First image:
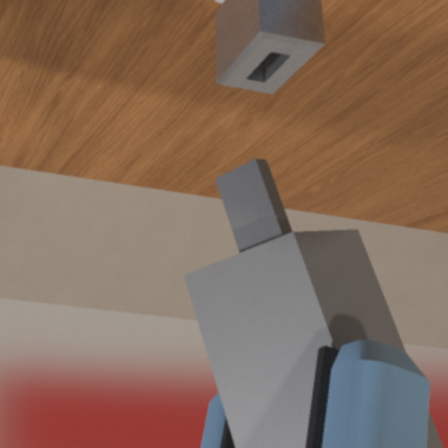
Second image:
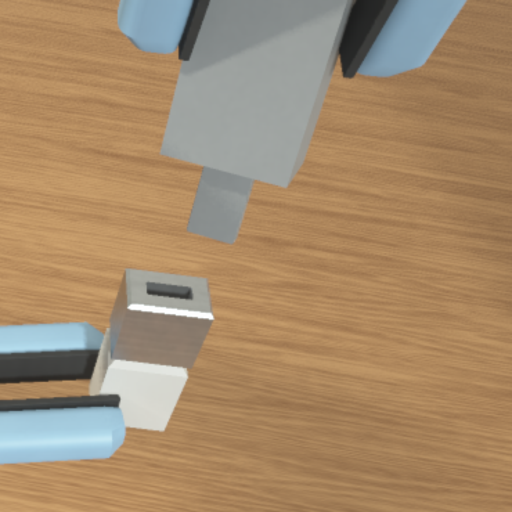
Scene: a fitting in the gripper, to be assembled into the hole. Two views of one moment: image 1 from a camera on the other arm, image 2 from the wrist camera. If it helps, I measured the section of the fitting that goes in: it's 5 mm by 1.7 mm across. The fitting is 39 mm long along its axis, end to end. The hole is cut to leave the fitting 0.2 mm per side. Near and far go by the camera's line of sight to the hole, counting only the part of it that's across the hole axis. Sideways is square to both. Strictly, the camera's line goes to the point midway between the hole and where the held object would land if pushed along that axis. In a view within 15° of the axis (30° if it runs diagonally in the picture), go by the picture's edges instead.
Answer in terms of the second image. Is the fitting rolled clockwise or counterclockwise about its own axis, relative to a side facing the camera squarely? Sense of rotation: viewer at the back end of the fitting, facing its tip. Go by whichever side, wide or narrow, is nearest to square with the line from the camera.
clockwise
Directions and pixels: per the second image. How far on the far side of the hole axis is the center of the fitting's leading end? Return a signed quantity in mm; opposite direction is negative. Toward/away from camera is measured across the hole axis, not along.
-2.1
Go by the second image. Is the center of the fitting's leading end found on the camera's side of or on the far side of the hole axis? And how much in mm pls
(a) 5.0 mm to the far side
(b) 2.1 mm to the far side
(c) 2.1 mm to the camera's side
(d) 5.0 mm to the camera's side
c
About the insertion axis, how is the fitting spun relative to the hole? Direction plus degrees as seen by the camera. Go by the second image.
CW 25°
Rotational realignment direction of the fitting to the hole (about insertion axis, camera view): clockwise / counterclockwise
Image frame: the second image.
counterclockwise
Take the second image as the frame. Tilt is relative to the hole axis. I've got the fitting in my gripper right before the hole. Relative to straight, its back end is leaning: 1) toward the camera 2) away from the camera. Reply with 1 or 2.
2
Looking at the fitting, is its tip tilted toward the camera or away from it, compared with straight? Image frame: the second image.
toward
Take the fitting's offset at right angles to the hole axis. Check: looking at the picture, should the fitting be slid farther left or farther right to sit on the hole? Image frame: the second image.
Farther left
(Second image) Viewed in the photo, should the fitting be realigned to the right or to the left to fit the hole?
Left
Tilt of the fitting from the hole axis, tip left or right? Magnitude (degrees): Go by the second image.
right, 5 degrees
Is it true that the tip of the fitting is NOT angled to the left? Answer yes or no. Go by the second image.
yes
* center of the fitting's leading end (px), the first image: (240,169)
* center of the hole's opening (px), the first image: (267,67)
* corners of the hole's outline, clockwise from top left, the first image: (270,51), (291,55), (264,82), (245,79)
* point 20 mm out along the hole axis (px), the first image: (276,260)
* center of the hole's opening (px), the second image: (169,290)
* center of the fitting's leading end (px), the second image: (211,235)
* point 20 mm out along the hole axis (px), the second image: (223,147)
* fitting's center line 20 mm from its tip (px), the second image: (268,36)
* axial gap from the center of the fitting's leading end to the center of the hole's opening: 11.1 mm
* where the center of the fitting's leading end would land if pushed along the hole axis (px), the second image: (181,308)
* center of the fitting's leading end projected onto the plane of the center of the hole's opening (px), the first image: (237,69)
